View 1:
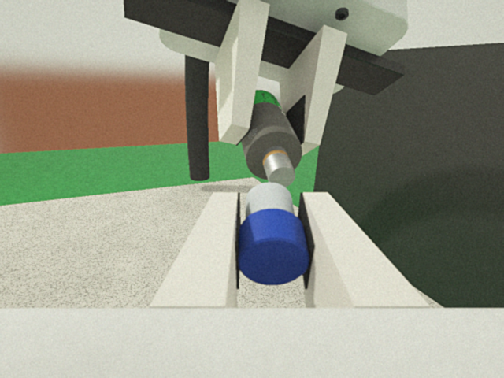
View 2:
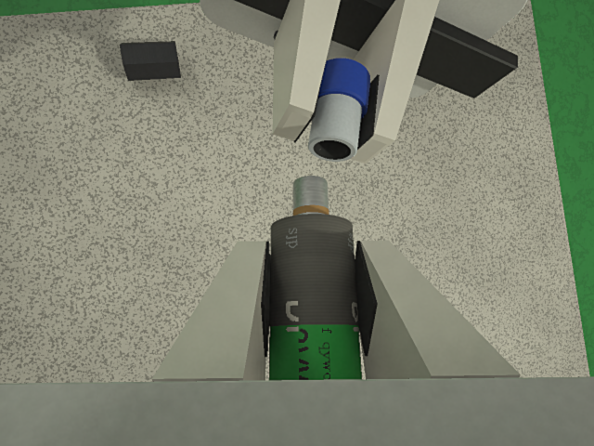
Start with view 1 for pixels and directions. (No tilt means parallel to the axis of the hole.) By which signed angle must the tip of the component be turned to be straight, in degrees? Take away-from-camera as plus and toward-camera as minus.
-5°

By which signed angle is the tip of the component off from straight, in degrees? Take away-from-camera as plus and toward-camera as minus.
+5°

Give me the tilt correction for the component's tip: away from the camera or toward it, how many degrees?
Toward the camera, 5°

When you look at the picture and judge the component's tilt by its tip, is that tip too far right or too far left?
The tip is too far right.

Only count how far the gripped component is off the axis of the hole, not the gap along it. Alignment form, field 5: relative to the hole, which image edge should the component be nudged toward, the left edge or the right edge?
Left edge

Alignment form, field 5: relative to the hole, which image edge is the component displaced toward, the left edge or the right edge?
Right edge
